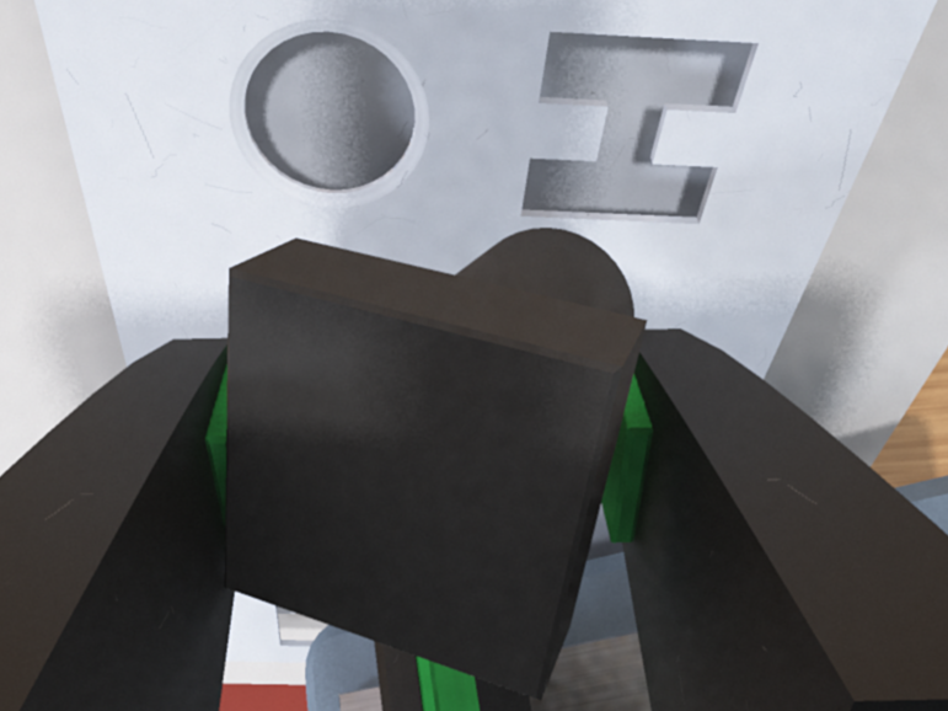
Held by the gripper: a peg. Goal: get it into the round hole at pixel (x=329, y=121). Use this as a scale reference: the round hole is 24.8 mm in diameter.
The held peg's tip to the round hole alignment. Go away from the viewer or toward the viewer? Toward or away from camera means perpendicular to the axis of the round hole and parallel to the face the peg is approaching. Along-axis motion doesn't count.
Toward
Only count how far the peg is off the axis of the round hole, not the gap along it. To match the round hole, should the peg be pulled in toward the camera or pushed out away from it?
Pulled in
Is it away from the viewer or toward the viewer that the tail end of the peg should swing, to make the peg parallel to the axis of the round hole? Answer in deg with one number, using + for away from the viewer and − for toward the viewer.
+22.5
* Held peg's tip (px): (546, 315)
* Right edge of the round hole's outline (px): (415, 117)
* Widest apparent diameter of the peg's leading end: 173 px
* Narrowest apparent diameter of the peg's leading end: 164 px
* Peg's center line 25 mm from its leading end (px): (494, 376)
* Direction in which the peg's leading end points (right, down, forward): [0.36, -0.42, 0.83]
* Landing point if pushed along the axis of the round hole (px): (530, 214)
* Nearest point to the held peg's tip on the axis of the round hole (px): (318, 218)
